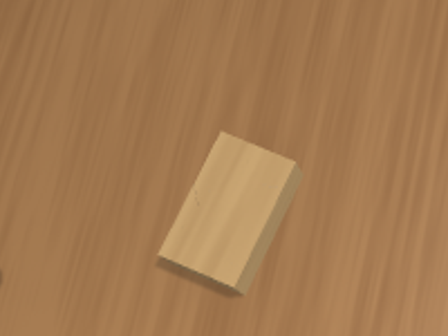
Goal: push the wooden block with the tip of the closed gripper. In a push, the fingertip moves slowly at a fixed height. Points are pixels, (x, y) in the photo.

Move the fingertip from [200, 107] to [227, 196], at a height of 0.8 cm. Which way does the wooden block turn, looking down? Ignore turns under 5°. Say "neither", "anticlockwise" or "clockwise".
clockwise
